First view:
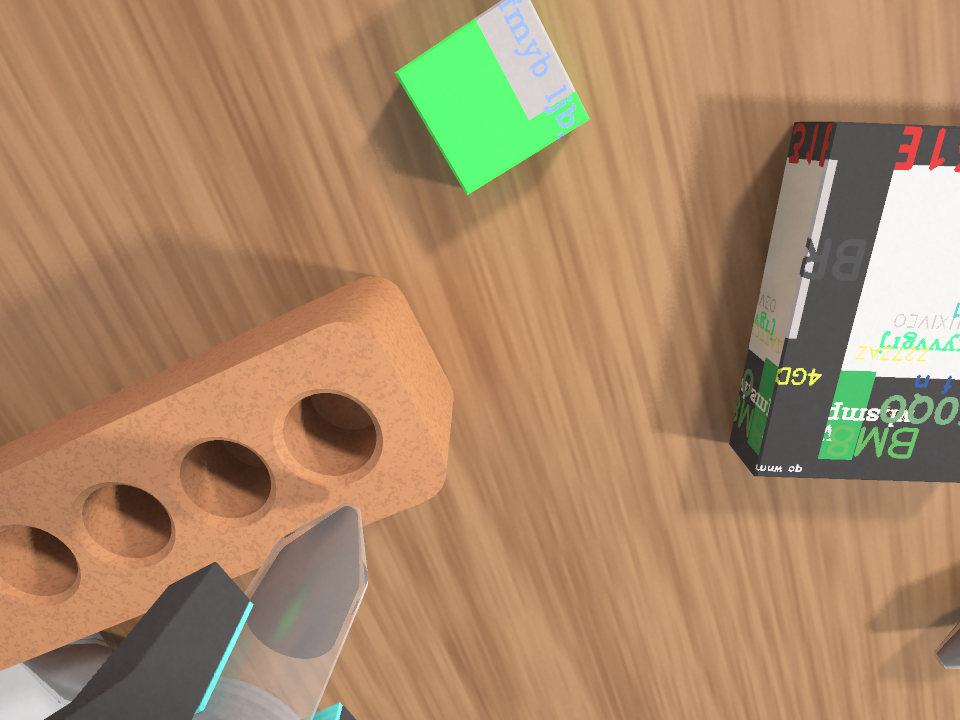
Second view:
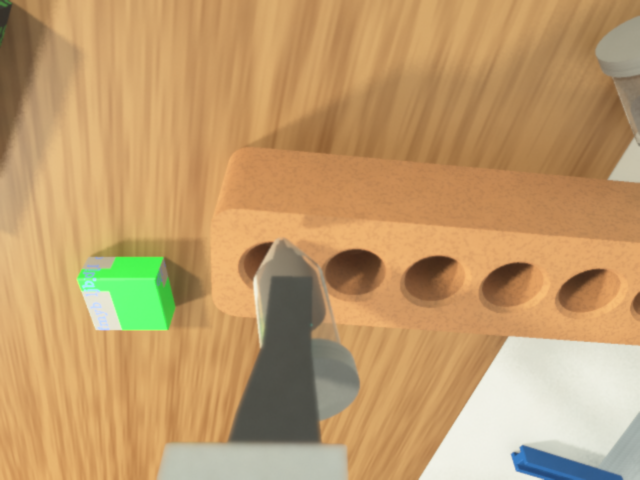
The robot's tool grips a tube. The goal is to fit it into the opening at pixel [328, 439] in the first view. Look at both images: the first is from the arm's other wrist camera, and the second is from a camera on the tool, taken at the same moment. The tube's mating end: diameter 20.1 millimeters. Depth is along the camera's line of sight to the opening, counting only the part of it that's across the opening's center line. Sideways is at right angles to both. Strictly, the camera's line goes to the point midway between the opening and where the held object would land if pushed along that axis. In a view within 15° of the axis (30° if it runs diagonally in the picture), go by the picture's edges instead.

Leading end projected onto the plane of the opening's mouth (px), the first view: (354, 497)
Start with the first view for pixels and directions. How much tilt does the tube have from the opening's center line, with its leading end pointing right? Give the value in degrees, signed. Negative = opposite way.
6
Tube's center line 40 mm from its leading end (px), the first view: (268, 666)
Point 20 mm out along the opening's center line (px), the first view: (304, 488)
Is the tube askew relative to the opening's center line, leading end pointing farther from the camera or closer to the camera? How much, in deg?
Closer, 8°
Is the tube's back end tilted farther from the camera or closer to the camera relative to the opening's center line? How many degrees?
Farther, 8°
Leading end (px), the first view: (350, 511)
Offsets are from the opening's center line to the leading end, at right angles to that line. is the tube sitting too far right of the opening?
yes
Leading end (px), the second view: (281, 243)
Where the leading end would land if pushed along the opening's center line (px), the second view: (282, 232)
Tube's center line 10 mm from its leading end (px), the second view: (285, 263)
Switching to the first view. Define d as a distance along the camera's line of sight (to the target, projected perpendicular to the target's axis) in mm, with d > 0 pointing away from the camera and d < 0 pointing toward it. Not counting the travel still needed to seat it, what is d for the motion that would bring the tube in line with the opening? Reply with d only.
-12.0
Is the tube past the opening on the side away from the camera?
Yes
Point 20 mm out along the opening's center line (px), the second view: (269, 311)
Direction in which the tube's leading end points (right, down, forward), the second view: [-0.17, -0.60, 0.78]
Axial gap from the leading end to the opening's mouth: 5.6 mm
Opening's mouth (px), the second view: (274, 269)
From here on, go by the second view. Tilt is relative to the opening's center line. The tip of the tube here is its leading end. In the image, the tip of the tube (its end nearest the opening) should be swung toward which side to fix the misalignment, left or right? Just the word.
right
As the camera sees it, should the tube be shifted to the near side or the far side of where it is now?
the far side
